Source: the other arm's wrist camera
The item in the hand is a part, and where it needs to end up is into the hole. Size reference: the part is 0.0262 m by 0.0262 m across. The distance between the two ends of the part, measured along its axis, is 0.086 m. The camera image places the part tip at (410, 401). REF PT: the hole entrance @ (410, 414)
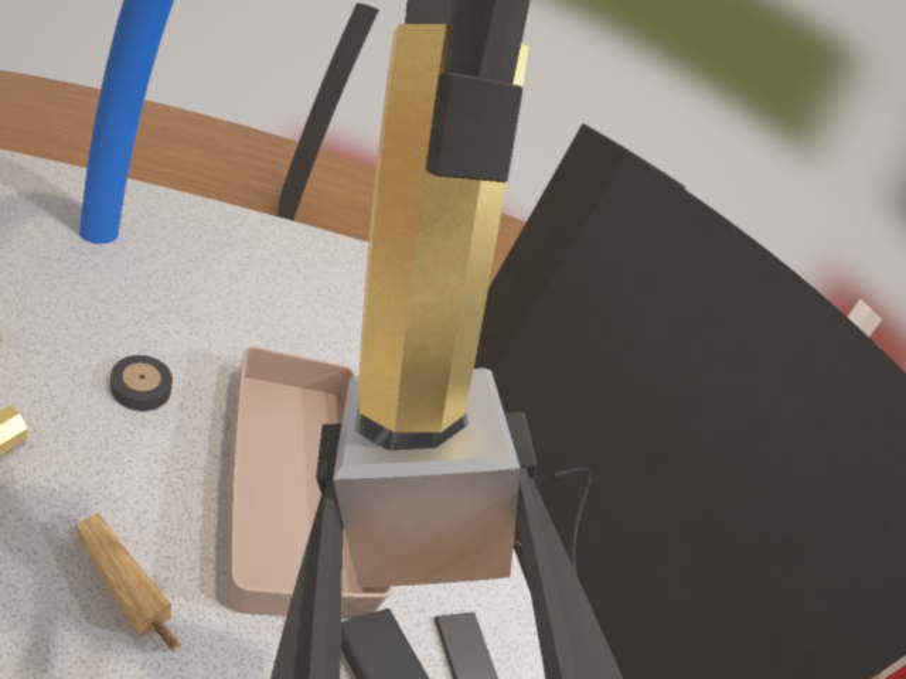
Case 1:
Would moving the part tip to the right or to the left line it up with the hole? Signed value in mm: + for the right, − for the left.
-0.1

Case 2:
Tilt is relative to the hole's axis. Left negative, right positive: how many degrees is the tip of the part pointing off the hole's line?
-9°

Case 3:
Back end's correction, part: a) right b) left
b

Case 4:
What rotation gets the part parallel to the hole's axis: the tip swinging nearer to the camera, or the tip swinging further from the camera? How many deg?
0 deg

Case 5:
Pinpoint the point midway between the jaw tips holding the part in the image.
(437, 164)

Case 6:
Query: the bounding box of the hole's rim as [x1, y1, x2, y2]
[358, 387, 463, 447]

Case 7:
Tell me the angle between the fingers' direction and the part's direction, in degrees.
0

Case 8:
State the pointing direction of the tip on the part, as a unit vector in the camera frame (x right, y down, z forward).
[-0.14, 0.89, 0.42]

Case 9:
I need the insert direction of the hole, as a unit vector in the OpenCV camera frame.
[0.02, 0.90, 0.45]

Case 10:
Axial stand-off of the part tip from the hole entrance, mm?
4.1 mm

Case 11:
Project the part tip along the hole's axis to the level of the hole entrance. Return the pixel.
(411, 414)

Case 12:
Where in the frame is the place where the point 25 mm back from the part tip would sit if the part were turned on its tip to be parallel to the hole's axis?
(404, 310)
